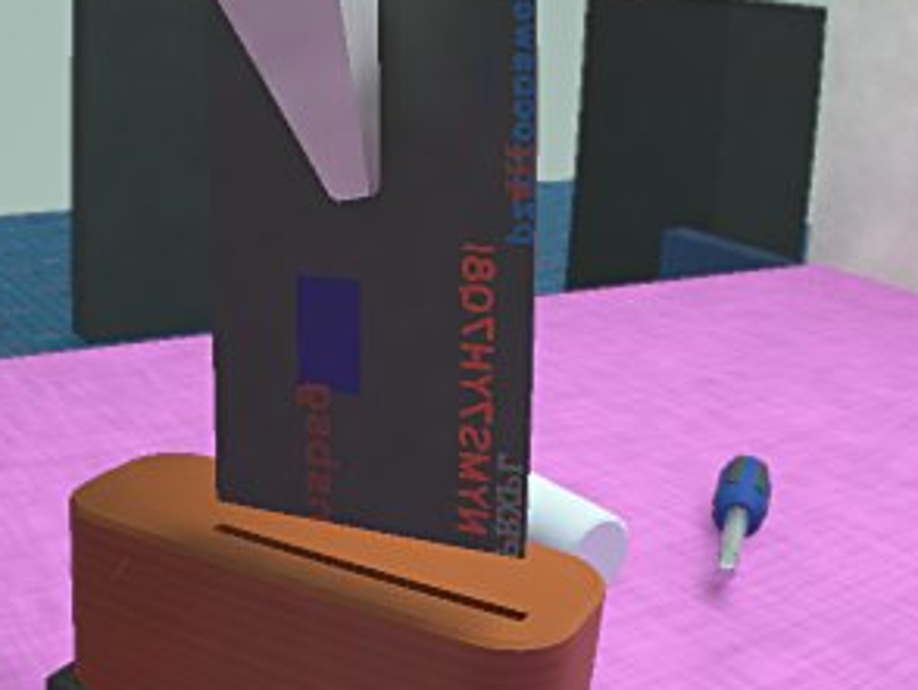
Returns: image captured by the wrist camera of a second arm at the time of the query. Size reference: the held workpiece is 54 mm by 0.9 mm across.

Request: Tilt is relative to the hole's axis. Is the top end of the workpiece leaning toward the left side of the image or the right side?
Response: Left side
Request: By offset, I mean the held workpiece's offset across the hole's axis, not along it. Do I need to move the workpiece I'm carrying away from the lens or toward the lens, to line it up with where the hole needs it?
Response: I need to move it away from the lens.
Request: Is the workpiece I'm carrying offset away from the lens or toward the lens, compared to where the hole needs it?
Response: It's offset toward the lens.
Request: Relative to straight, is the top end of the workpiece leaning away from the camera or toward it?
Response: It leans 5 degrees away from the camera.
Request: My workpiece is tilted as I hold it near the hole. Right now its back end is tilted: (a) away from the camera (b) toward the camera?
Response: a
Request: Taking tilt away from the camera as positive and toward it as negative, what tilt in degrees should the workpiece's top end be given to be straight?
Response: -5°
